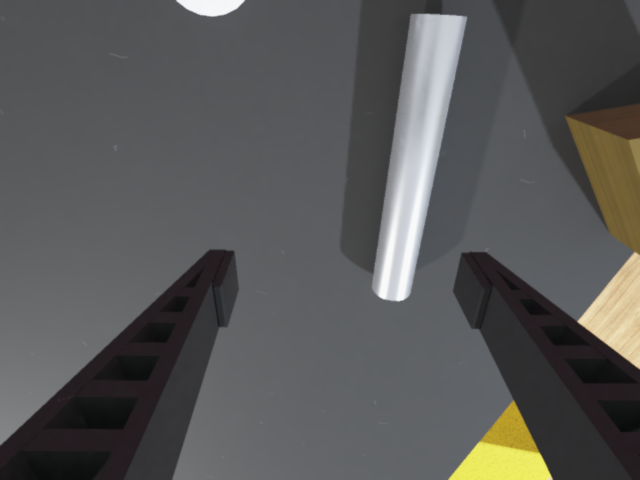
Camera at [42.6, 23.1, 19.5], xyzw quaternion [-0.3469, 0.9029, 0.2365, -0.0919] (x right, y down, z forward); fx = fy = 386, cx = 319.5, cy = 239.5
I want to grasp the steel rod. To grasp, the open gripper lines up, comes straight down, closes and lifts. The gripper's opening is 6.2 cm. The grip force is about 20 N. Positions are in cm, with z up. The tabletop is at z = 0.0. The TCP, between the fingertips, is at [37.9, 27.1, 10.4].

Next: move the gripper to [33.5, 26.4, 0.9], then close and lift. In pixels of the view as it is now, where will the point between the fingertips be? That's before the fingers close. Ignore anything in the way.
[405, 208]

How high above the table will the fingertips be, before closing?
0.9 cm

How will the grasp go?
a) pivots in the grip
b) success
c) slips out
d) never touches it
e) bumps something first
b

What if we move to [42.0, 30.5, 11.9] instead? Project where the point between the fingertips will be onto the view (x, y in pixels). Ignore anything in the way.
[136, 298]

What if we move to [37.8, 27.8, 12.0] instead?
[334, 326]

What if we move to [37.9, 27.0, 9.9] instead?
[348, 258]

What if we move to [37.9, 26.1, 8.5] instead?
[365, 216]
